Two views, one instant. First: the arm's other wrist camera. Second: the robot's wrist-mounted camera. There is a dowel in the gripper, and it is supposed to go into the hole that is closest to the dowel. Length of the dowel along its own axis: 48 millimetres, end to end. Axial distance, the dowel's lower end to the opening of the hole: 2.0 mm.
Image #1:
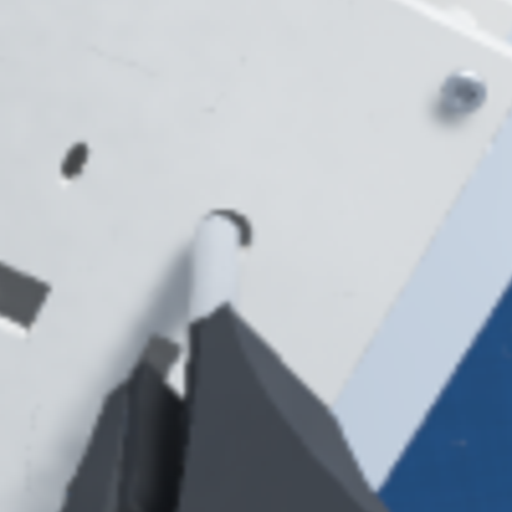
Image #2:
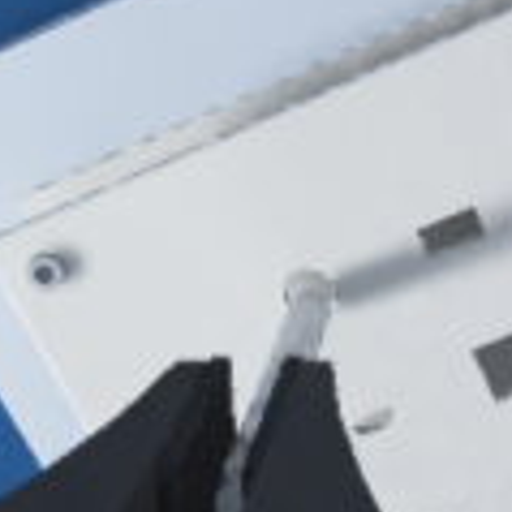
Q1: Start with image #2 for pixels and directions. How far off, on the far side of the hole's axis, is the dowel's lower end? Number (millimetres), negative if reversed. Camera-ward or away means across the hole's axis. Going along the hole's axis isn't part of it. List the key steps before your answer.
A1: Image #2: tip at (310, 309), hole at (310, 293)
Image #1: tip at (216, 236), hole at (224, 235)
Let g be the gap along the axis, d the offset away from image #2's camera, and s the offset to the right in image #2
s ≈ 0.3 mm
In image #2 it looks 1.7 mm out along the axis: 0.33 g + 0.94 d = 1.7
In image #1 it looks 0.1 mm out along the axis: 0.42 g - 0.75 d + 0.52 s = 0.1
Solving: g = 1.9 mm, d = 1.1 mm
So: 1.1

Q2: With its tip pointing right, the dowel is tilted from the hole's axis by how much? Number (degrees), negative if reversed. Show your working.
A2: Tip at (310, 309)
30 mm back along its center line: (271, 417)
If it were straight, that would be at (290, 417)
The difference has a component of 19.0 px left
At about 10.79 px/mm, that's 19.0 / 10.79 = 1.8 mm
Its back end leans asin(1.8 / 30) = 3° that way, so its tip points right
So: 3
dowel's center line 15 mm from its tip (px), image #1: (214, 295)
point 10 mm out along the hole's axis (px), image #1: (219, 277)
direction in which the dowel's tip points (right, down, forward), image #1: [-0.01, -0.46, 0.89]
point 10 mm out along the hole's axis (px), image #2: (304, 324)
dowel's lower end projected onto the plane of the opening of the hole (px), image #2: (311, 303)
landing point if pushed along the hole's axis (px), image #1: (217, 228)

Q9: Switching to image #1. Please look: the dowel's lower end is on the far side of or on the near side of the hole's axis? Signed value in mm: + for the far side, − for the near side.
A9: -0.8

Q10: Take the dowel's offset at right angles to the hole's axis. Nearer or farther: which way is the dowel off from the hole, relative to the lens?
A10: Nearer
